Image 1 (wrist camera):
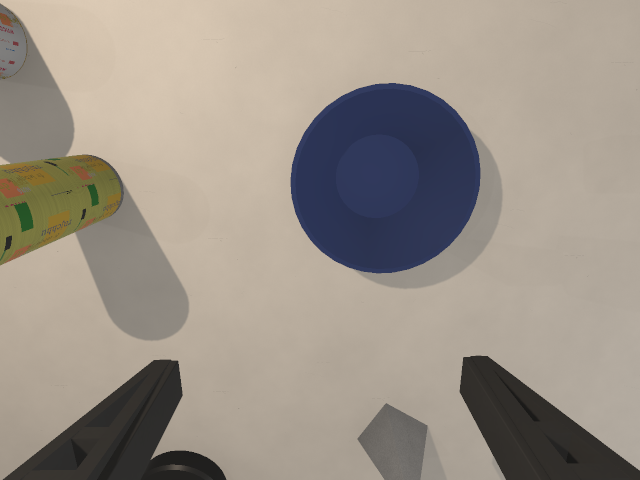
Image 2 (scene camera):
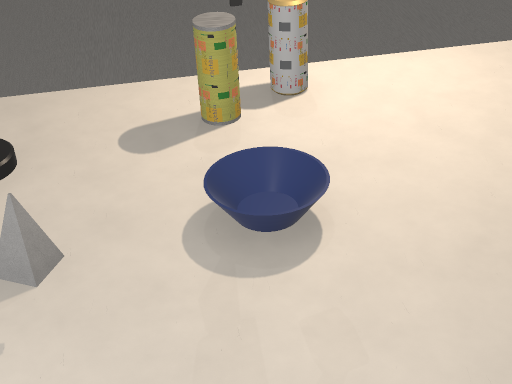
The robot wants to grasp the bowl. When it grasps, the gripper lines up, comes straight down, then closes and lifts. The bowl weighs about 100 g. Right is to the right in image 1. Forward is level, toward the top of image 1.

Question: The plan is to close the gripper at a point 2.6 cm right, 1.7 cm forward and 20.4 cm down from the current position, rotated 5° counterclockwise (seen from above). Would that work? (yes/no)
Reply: no
